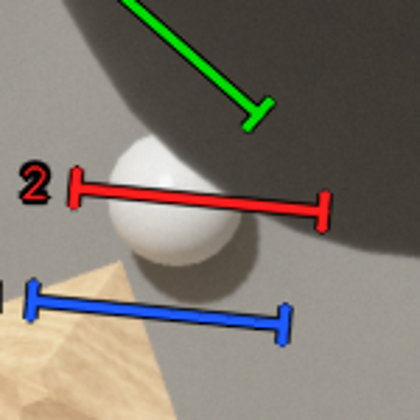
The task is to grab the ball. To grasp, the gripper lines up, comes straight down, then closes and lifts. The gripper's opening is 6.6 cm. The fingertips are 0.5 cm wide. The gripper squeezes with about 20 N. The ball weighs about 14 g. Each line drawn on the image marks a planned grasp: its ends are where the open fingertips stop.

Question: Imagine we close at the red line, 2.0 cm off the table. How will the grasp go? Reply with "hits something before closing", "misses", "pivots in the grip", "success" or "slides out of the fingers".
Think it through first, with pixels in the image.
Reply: Open fingertips: (75, 188) and (323, 211)
Way in: clear.
The fingers overlap it by 1.6 cm from their tips.
Width at the pads: 3.4 cm
Once gripped, the pads press on it about 10° from head-on.
Weight: about 14 g
Center of mass: (175, 198), 0.1 cm horizontally from the middle of where it's gripped
The pads can hold that.
Answer: success
